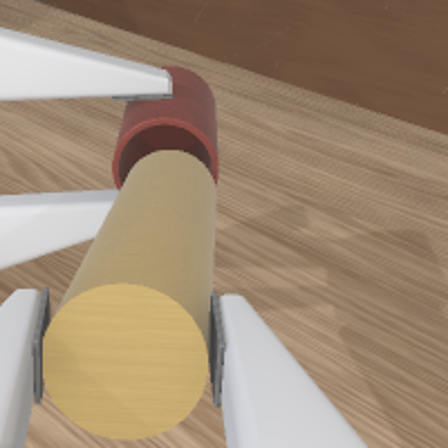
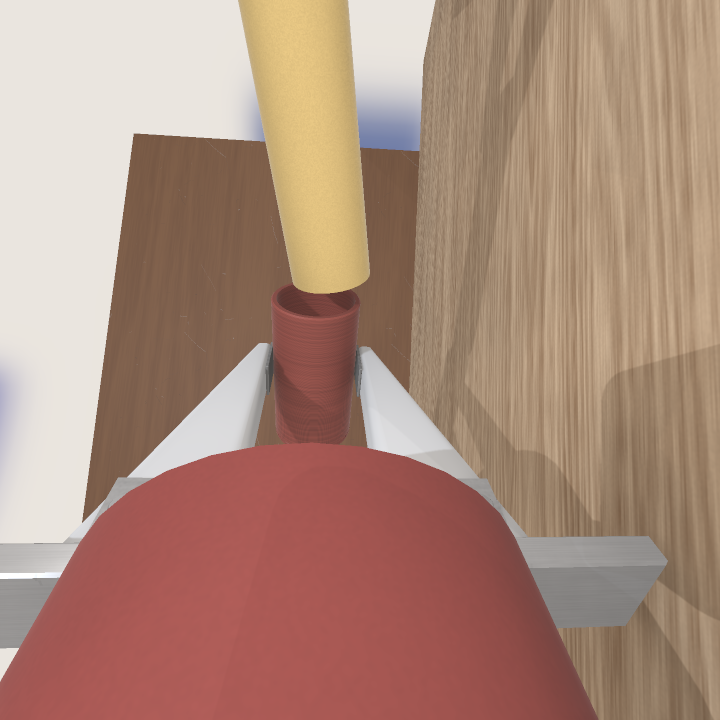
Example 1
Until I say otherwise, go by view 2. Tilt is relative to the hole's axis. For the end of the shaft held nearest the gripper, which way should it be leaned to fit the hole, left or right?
right
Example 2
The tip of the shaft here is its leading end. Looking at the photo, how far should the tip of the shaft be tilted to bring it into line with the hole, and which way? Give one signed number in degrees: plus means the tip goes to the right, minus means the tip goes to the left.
-10°
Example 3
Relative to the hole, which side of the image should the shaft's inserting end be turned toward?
Left
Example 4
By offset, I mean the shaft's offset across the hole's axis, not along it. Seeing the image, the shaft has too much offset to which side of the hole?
The right
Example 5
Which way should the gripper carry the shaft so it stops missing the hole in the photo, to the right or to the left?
It should carry it to the left.
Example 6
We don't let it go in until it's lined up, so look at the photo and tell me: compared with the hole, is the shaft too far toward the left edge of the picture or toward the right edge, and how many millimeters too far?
Toward the right edge, 4.4 mm
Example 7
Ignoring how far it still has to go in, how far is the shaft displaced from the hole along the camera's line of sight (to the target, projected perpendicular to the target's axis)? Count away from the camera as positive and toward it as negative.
+1.3 mm
